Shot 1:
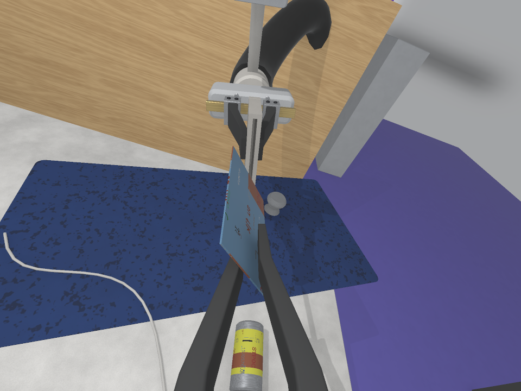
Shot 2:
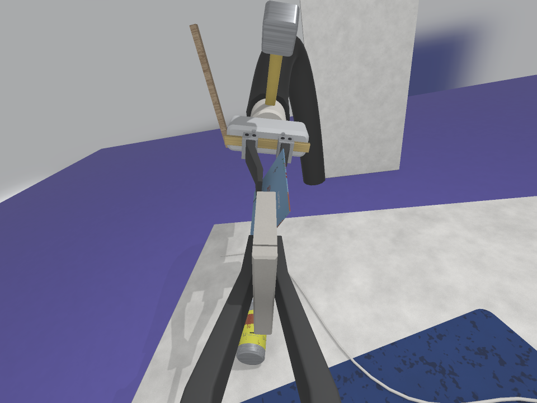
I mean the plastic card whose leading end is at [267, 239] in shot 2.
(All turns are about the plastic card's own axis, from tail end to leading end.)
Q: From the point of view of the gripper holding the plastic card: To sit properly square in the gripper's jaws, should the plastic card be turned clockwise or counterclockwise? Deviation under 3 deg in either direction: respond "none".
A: clockwise
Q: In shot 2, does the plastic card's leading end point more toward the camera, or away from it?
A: toward
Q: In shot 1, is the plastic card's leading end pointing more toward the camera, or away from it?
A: away
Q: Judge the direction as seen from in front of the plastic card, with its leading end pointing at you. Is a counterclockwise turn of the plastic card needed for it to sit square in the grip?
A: yes
